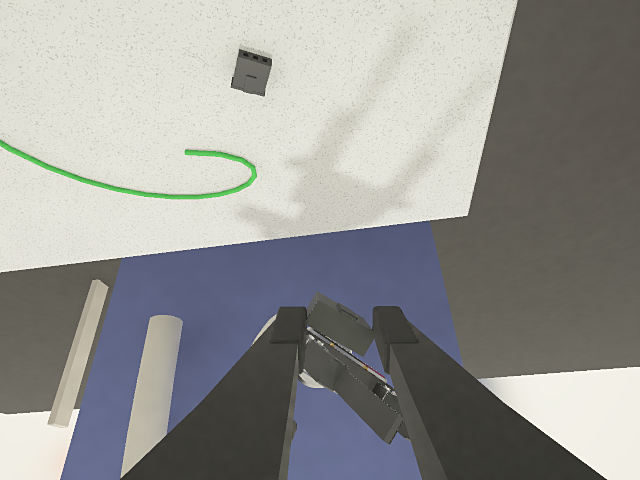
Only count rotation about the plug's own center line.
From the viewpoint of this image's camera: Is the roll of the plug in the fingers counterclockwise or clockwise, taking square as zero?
Clockwise
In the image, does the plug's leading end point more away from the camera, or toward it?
Away
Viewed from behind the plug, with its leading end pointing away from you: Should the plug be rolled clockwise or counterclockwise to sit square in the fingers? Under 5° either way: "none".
Counterclockwise
